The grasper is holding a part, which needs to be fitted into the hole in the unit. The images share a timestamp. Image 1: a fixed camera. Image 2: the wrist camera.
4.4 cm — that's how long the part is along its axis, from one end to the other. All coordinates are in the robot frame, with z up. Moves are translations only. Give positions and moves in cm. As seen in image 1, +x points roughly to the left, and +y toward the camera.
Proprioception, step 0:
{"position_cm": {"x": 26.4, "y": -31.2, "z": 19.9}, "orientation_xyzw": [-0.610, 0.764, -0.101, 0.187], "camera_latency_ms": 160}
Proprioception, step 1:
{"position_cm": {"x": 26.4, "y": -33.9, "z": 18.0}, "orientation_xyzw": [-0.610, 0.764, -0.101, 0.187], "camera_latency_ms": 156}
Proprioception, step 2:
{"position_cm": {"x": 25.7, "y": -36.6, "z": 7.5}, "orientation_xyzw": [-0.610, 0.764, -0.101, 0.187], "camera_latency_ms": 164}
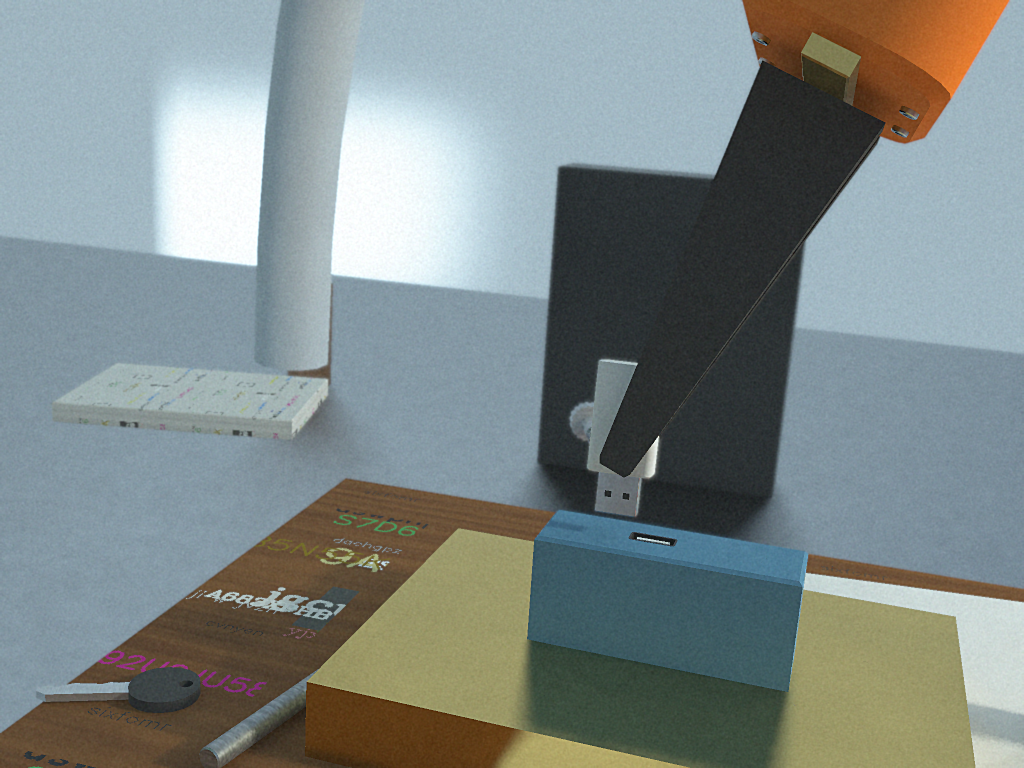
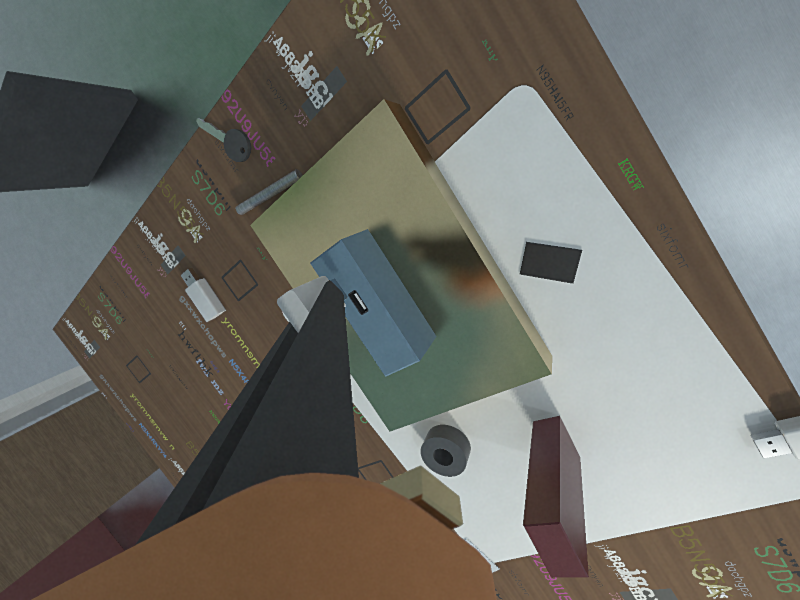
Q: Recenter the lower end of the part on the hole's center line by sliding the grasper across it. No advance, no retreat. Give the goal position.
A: {"x": 24.6, "y": -36.5, "z": 7.5}
